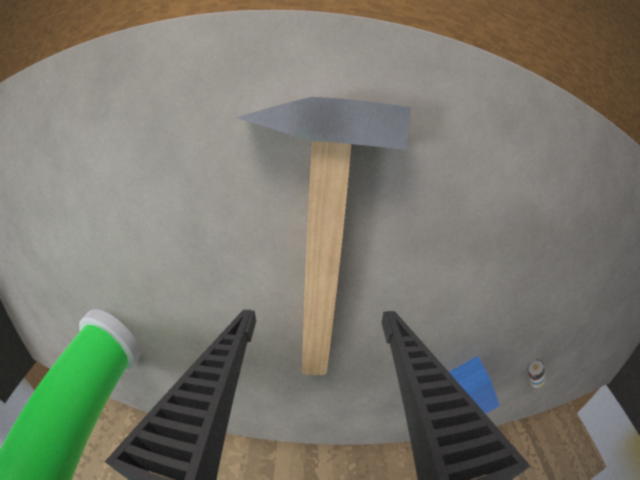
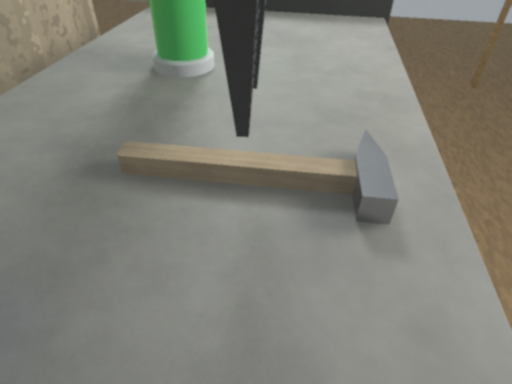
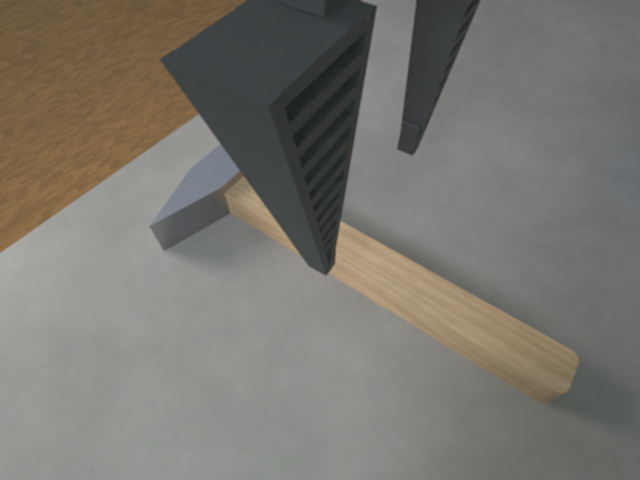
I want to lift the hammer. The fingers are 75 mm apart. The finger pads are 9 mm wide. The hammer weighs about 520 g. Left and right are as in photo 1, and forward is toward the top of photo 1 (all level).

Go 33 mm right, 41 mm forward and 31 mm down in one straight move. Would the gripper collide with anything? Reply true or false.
false
